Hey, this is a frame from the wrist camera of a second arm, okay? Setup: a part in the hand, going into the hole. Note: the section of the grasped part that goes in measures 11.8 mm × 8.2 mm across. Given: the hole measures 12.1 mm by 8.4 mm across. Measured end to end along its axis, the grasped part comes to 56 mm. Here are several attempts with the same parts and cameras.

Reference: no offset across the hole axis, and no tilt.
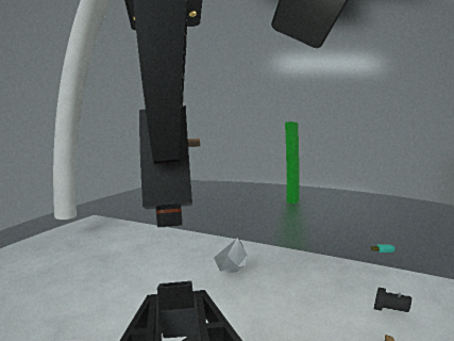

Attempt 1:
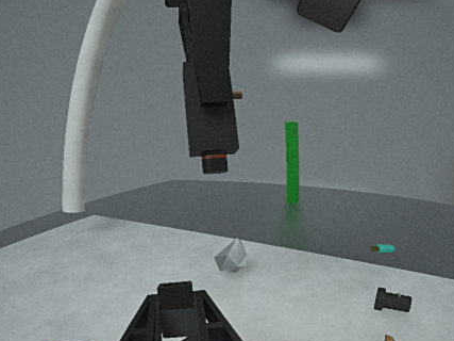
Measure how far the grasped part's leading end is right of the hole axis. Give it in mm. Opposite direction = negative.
22.7
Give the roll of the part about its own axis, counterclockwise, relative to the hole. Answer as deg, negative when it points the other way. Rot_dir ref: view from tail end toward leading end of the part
1
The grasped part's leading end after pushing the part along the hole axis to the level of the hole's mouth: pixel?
[224, 280]
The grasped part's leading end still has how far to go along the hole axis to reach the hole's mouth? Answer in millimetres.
49.7 mm

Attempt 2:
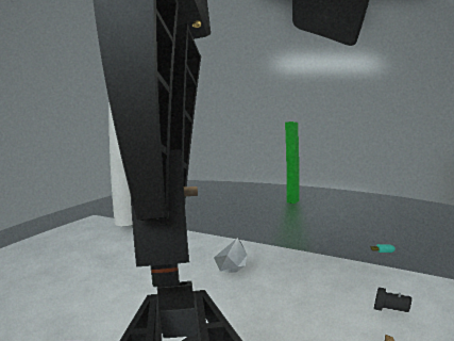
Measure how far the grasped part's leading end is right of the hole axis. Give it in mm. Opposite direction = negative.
-4.0
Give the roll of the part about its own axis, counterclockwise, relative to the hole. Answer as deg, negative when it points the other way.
0
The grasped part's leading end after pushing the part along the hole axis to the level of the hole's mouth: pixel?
[166, 289]
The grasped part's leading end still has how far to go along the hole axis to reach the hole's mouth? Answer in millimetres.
1.7 mm

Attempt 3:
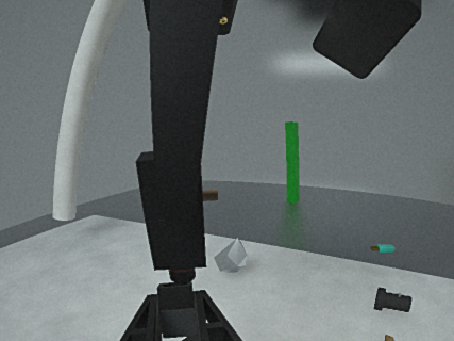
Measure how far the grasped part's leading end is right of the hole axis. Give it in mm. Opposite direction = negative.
3.8
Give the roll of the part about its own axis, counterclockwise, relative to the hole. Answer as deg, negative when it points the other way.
-4
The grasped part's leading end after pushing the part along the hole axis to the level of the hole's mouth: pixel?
[183, 284]
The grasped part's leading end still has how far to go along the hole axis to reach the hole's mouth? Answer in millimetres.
3.6 mm

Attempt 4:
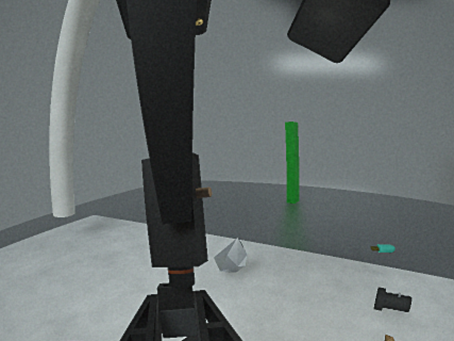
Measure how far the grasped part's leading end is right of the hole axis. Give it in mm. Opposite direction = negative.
3.3
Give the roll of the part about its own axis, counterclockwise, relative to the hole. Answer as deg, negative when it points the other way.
-24
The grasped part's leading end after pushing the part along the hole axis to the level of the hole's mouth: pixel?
[182, 285]
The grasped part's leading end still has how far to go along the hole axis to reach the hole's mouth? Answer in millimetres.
0.5 mm

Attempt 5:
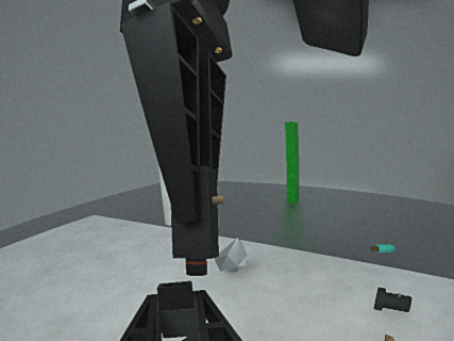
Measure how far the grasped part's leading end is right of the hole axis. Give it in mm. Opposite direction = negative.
11.1
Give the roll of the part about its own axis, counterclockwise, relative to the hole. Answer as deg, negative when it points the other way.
-27
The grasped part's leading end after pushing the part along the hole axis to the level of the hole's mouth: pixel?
[196, 275]
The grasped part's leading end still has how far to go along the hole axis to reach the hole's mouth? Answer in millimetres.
0.5 mm

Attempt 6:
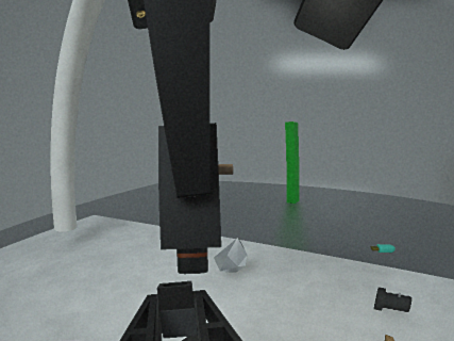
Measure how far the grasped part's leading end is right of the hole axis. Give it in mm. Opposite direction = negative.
7.9
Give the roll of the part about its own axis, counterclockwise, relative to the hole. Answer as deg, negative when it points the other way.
-5
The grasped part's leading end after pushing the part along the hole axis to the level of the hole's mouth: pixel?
[194, 292]
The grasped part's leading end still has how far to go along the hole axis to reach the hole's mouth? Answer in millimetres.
8.0 mm

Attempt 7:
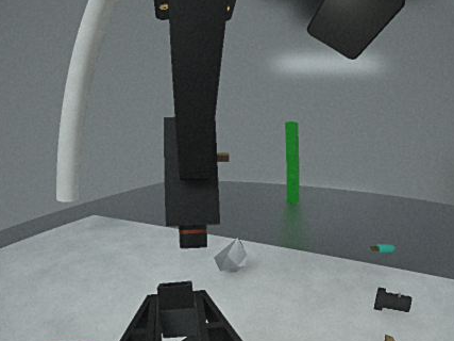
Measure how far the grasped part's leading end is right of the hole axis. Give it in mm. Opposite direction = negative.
9.6
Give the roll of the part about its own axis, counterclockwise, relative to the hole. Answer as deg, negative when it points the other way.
0
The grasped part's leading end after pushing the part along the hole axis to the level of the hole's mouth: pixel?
[197, 286]
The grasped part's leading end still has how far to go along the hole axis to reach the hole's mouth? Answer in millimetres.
16.6 mm
